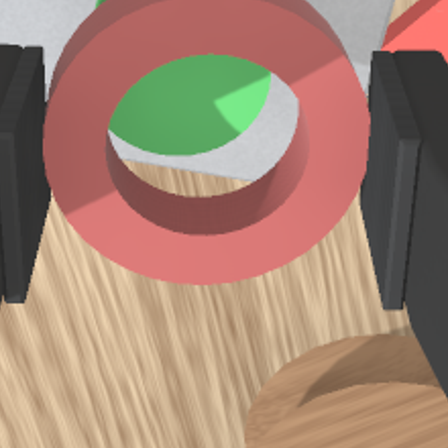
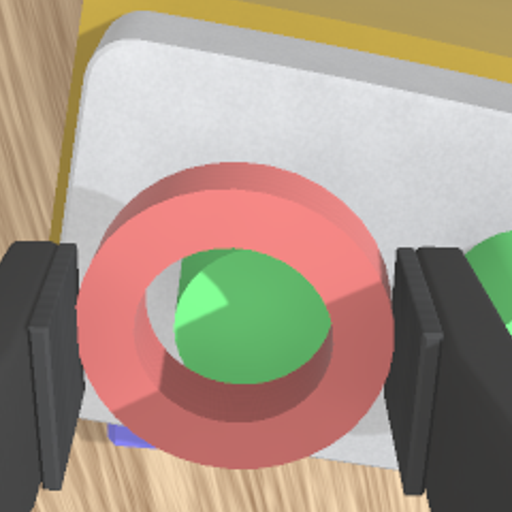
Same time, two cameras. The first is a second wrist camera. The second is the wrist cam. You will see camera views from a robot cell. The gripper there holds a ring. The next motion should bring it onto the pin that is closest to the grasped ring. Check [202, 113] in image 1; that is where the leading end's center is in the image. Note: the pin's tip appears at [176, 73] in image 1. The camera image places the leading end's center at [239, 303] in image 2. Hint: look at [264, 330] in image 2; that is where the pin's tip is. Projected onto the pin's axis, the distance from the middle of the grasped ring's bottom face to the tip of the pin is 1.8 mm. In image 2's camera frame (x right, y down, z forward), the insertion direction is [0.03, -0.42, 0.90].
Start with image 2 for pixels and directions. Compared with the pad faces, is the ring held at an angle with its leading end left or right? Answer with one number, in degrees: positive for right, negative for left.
5
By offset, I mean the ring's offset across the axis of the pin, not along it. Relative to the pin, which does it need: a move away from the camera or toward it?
away
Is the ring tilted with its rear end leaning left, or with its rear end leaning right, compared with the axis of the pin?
Left
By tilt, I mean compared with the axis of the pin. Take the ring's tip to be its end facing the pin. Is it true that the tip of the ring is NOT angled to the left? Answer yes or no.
yes
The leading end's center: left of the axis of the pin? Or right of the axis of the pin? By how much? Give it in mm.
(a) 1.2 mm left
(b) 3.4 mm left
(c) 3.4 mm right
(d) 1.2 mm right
b
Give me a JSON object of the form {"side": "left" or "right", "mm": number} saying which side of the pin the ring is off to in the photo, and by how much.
{"side": "left", "mm": 3.4}
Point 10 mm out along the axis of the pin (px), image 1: [173, 108]
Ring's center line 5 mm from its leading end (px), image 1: [205, 130]
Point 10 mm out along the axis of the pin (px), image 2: [265, 365]
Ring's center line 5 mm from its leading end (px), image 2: [236, 321]
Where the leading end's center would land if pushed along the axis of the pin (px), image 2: [239, 297]
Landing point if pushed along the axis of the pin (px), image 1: [202, 107]
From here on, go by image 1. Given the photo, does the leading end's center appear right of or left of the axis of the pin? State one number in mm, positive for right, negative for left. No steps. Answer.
3.7
